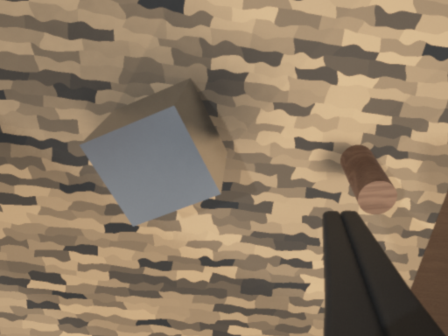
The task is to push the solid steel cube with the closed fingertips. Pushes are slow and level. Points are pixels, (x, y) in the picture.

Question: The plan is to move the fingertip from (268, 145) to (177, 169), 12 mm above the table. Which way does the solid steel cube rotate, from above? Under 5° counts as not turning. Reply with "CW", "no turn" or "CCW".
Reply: CW
